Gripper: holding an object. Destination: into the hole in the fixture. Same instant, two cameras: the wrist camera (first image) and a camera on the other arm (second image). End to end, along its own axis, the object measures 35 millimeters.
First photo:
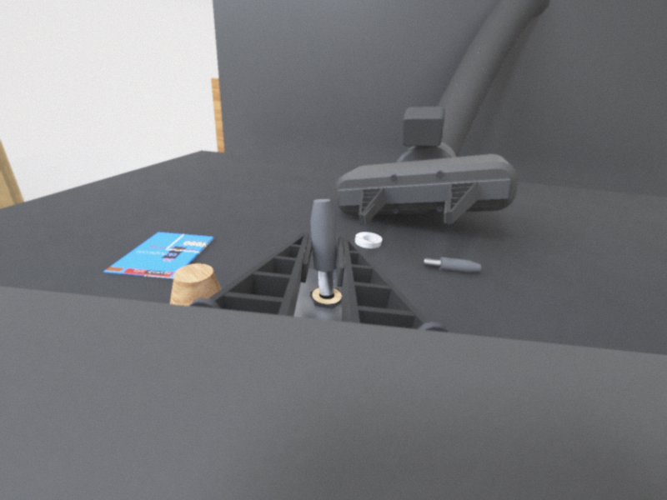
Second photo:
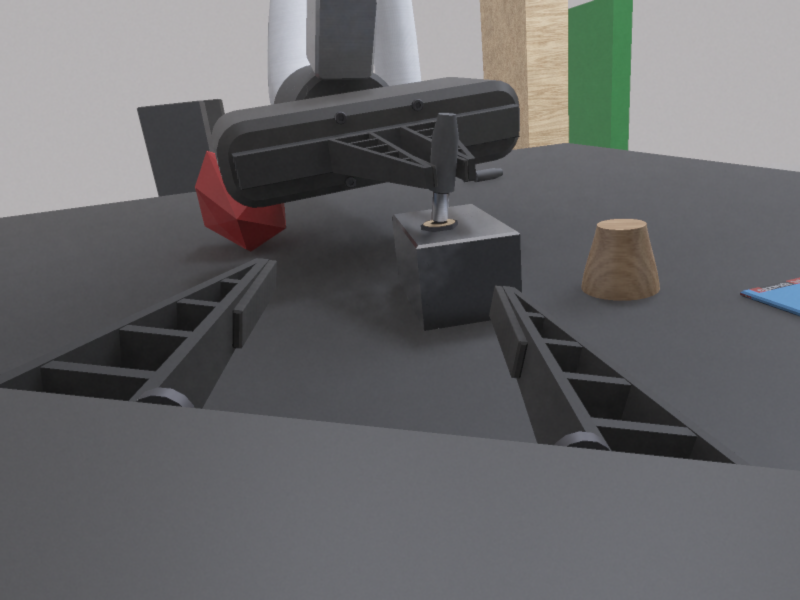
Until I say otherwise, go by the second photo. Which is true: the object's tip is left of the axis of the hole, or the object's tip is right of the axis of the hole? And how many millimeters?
0.0 mm

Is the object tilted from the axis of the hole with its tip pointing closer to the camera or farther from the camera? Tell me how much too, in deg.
4° farther

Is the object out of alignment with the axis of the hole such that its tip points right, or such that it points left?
Left

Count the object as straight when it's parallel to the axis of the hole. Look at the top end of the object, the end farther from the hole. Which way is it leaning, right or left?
Right

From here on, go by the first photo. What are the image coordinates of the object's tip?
[326, 294]

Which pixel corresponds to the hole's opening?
[326, 295]

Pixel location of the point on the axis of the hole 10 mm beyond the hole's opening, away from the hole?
[328, 272]

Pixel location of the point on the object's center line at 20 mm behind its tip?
[324, 243]

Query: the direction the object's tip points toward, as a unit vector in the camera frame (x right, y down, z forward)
[0.04, 0.94, 0.33]

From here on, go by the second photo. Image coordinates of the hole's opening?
[439, 222]

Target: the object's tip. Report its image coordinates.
[439, 221]

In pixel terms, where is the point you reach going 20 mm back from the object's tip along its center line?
[443, 162]

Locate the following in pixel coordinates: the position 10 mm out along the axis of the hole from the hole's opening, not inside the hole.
[436, 193]

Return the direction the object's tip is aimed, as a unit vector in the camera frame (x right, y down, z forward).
[-0.04, 0.91, 0.42]

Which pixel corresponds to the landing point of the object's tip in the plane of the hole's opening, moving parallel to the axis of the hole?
[439, 222]

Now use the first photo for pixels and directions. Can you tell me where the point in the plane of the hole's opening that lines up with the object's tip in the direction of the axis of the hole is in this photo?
[326, 295]
